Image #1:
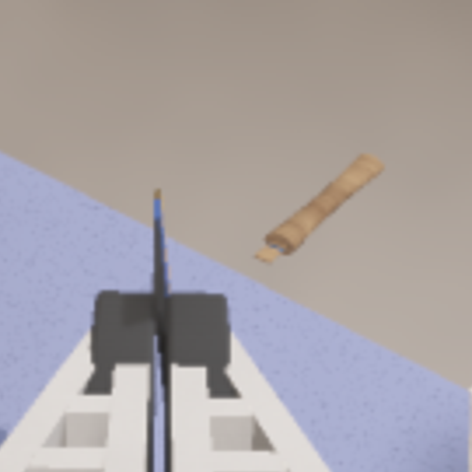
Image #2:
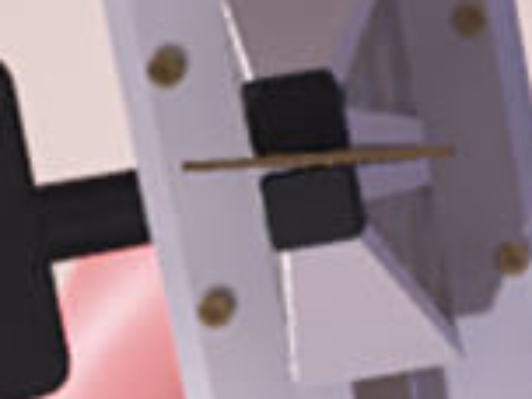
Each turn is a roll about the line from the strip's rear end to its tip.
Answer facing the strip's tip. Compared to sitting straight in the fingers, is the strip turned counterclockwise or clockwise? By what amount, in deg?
clockwise, 6°
